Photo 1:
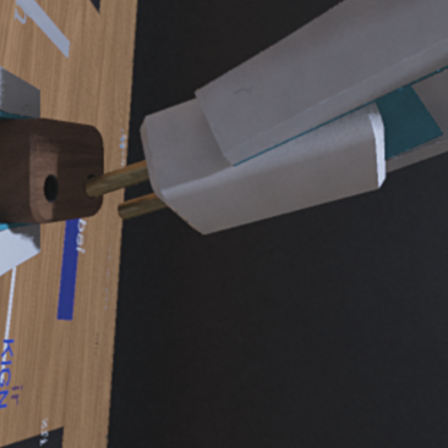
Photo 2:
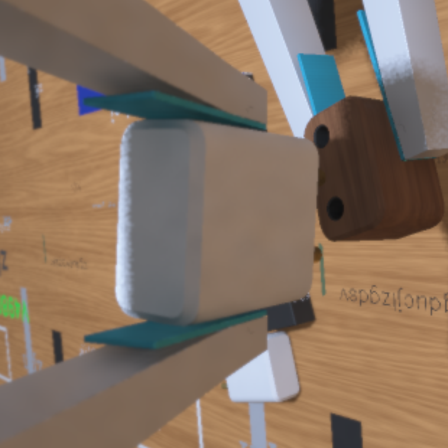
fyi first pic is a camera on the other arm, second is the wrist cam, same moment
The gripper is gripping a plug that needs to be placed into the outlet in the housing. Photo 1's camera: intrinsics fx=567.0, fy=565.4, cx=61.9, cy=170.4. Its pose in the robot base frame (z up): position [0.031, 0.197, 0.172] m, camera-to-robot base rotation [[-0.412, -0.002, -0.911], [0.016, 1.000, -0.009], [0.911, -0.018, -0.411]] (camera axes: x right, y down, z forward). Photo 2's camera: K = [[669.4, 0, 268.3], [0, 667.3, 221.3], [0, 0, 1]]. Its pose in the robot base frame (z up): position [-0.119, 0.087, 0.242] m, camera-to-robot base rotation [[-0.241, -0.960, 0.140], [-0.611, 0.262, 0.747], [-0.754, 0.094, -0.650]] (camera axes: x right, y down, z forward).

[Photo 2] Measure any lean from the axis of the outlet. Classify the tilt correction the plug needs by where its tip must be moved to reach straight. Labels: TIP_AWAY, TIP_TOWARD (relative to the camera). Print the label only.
TIP_TOWARD

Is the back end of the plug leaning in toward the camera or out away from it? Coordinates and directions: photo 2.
toward

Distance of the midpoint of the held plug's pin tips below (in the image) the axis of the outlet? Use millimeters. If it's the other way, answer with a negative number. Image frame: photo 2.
11.1

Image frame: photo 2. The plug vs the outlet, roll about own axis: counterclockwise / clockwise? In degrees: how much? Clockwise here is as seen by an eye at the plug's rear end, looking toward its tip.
clockwise, 19.5°

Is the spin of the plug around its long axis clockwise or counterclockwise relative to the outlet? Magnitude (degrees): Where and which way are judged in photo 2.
clockwise, 19.5°

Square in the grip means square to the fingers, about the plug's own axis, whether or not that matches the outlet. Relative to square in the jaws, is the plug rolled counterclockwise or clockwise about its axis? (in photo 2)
clockwise

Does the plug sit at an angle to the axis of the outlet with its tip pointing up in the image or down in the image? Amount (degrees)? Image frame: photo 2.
up, 0.2°
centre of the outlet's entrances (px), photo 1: (72, 187)
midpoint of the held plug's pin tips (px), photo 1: (104, 201)
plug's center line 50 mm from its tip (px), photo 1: (322, 134)
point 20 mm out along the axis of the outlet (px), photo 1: (156, 188)
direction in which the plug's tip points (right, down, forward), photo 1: [-0.87, 0.30, 0.39]
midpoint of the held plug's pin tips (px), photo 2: (317, 216)
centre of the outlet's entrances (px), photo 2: (328, 172)
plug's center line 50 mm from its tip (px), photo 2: (185, 220)
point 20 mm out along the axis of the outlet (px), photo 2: (264, 168)
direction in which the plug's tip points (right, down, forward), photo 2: [0.55, -0.02, 0.84]
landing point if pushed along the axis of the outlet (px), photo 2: (326, 216)
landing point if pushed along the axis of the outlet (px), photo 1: (93, 201)

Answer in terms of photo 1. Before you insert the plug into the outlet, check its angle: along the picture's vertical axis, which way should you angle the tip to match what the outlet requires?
Up

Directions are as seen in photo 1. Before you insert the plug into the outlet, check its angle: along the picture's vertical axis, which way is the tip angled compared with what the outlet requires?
Down
